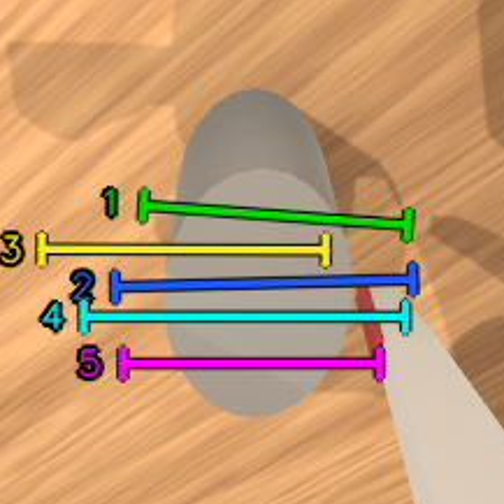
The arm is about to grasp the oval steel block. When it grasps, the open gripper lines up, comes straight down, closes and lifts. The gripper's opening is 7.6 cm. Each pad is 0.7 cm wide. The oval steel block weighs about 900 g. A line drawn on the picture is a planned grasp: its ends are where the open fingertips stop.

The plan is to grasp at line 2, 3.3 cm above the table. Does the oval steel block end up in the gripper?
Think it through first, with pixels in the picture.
Open fingertips: (114, 286) and (412, 279)
Way in: clear.
The fingers overlap it by 0.8 cm from their tips.
Width at the pads: 4.5 cm
Once gripped, the pads press on it head-on.
Weight: about 900 g
Center of mass: (254, 250), 0.0 cm horizontally from the middle of where it's gripped
The pads can hold that.
Answer: Yes.
